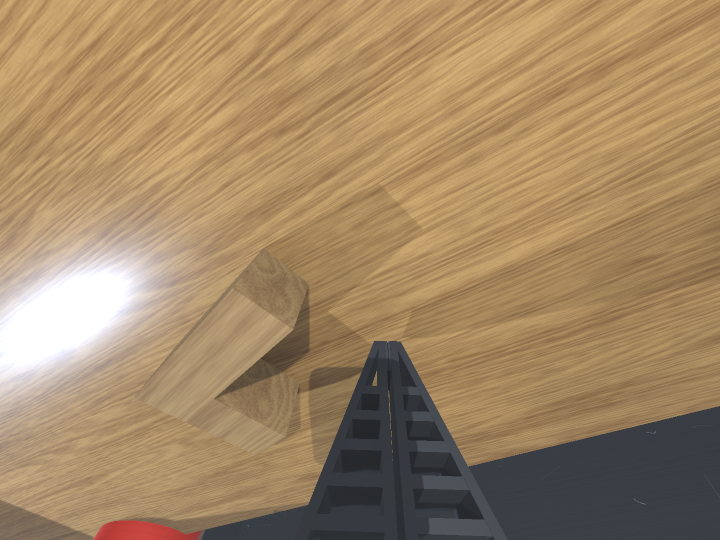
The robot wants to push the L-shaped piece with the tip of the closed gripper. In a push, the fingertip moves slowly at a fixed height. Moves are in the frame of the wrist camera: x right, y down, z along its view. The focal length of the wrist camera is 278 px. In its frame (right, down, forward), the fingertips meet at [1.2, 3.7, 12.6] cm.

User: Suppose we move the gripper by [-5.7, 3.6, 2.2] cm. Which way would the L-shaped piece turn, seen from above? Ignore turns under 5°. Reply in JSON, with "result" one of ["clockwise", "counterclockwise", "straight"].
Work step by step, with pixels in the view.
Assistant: The push goes from [386, 351] to [275, 406].
In the view, it goes mostly left.
The center of mass is at [232, 361]. Projected to the push's height, it's at [236, 353].
The push's line passes below the center of mass.
Pushing left, below the center of mass, turns it clockwise.
Answer: {"result": "clockwise"}

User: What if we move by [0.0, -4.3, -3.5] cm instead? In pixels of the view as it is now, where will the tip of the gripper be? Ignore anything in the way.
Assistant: [396, 251]

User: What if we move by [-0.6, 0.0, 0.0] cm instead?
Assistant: [373, 351]
